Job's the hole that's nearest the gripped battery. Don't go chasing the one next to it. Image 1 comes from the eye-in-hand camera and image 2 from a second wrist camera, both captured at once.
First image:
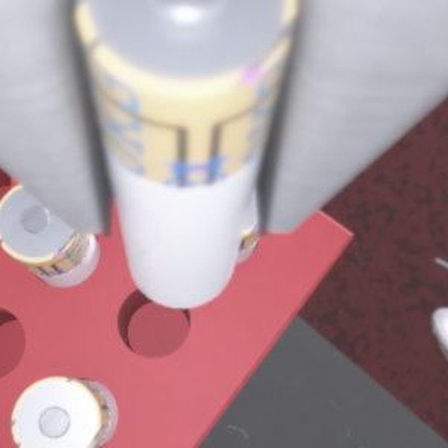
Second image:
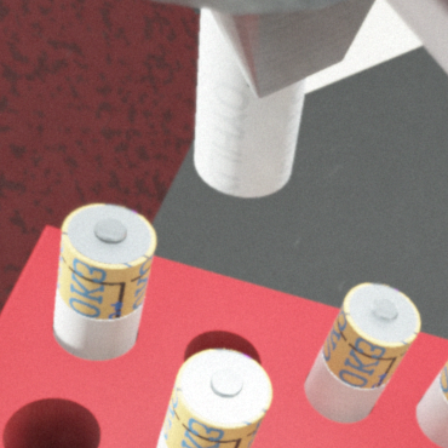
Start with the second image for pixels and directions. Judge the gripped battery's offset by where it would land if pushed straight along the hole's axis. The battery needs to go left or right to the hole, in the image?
Right

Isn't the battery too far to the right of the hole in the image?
No

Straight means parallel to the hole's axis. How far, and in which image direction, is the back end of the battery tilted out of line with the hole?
7° to the left

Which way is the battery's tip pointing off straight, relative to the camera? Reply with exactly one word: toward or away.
away

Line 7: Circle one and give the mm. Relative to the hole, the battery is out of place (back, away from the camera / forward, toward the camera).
Back, away from the camera, 2 mm

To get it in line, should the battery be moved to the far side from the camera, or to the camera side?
To the camera side, 2 mm.

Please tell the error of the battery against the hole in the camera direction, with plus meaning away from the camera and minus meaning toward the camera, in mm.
+2 mm
